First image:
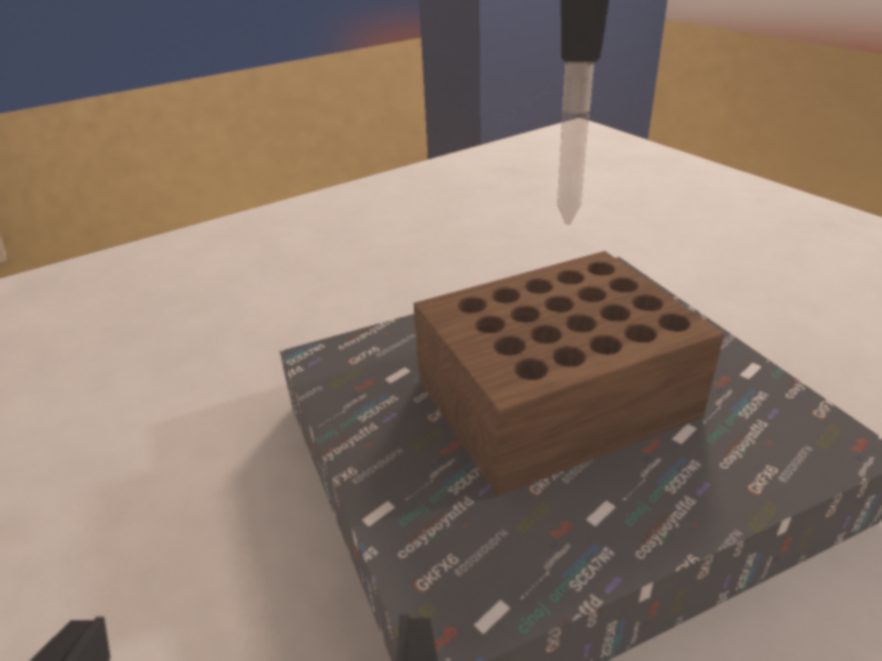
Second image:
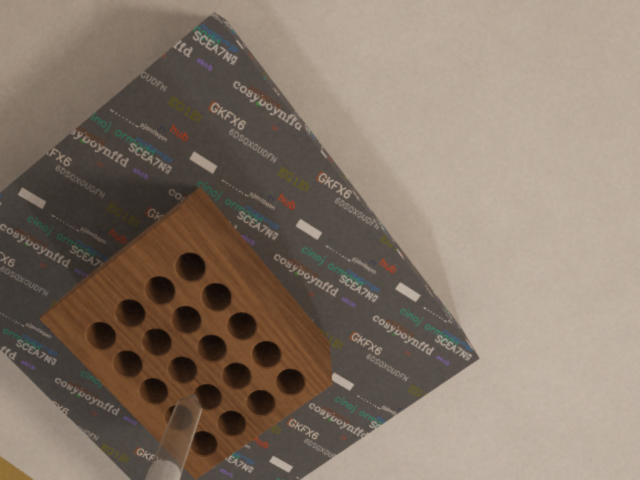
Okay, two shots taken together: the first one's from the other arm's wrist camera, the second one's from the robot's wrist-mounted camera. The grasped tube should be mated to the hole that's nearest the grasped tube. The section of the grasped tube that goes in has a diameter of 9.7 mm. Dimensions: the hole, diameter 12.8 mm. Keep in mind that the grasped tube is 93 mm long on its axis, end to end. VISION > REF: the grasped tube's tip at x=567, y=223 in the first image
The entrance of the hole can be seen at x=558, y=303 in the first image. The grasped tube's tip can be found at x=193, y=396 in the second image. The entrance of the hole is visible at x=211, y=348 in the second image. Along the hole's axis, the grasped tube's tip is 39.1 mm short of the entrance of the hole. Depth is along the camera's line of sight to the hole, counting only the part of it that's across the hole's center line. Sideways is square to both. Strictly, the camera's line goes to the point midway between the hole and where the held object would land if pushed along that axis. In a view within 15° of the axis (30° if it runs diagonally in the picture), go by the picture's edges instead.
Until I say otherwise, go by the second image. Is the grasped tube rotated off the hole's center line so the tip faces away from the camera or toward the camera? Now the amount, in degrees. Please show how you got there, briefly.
Tip at x=193, y=396
30 mm back along its center line: x=175, y=443
If it were straight, that would be at x=175, y=443
The difference has a component of 0.0 px toward the camera
At about 2.64 px/mm, that's 0.0 / 2.64 = 0.0 mm
Its tail end leans asin(0.0 / 30) = 0° that way
=> 0°
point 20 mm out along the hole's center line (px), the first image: x=561, y=263
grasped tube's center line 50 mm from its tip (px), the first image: x=576, y=97
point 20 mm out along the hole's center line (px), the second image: x=203, y=369
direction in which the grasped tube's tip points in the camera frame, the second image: [-0.01, -0.26, 0.96]
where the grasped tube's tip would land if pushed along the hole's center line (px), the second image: x=209, y=351
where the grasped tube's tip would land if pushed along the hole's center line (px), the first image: x=561, y=304
